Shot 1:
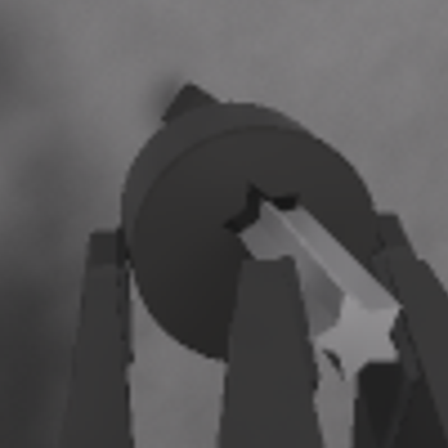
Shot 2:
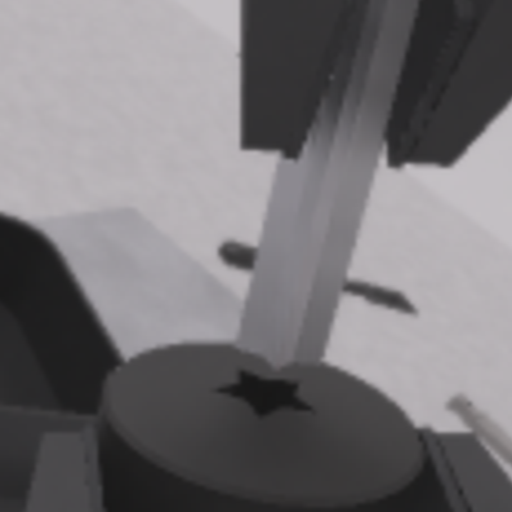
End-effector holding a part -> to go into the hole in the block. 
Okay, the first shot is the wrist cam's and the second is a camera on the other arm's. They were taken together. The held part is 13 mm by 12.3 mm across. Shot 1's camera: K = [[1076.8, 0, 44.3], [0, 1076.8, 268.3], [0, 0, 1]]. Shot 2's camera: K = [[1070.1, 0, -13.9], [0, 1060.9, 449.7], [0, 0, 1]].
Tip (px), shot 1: (274, 231)
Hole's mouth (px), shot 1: (264, 221)
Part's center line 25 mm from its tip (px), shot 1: (306, 270)
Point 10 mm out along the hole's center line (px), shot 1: (275, 235)
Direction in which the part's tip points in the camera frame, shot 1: [0.00, -0.29, 0.96]
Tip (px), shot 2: (278, 351)
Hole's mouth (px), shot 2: (265, 393)
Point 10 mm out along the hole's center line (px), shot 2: (279, 336)
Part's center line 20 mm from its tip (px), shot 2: (310, 226)
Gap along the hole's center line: 7.5 mm
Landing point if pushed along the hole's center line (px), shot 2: (268, 393)
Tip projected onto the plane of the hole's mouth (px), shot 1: (266, 221)
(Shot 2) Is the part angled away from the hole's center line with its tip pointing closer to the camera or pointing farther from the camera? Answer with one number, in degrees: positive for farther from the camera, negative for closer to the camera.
0
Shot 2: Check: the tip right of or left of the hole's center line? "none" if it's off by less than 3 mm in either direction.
none
